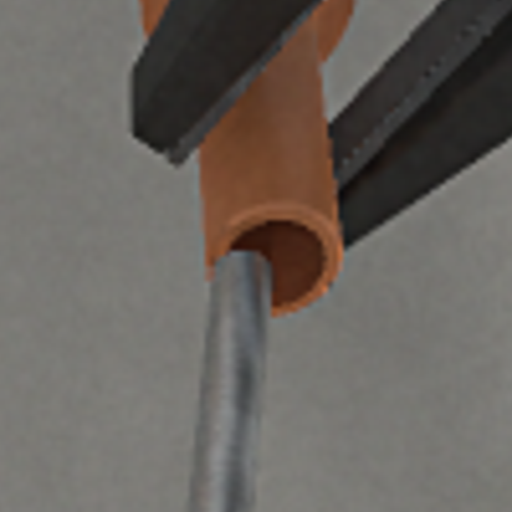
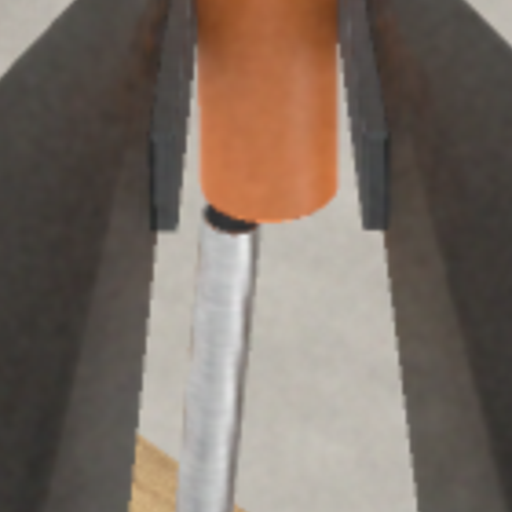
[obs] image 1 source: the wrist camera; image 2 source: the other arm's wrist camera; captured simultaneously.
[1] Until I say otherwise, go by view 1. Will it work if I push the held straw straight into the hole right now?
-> Not yet. Tilt the held straw's tail end 7° to the right, pivoting on its tip. Move the held straw 2.6 mm to the right and 1.7 mm away from the viewer. Then slide it straight in.
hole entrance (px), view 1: (274, 264)
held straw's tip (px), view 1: (242, 276)
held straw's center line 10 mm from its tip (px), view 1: (234, 366)
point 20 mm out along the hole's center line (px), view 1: (292, 445)
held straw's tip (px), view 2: (232, 215)
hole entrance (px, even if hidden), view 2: (269, 186)
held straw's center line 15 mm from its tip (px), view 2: (217, 373)
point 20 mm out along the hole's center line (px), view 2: (272, 412)
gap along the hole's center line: 2.8 mm
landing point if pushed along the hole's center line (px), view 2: (231, 182)
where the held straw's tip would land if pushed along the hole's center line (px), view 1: (240, 252)
